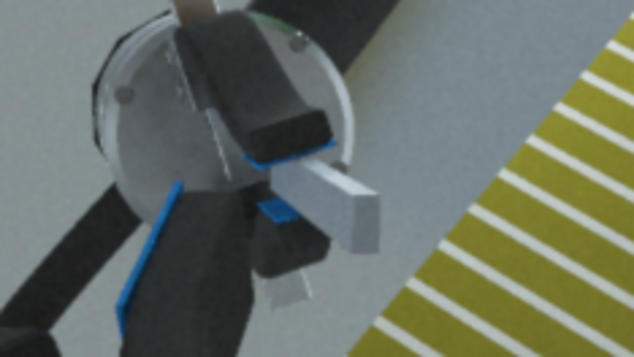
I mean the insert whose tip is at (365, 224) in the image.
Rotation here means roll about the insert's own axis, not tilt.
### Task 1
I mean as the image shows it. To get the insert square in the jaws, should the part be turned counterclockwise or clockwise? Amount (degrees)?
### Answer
19.1° counterclockwise
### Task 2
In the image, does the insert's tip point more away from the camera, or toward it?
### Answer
toward
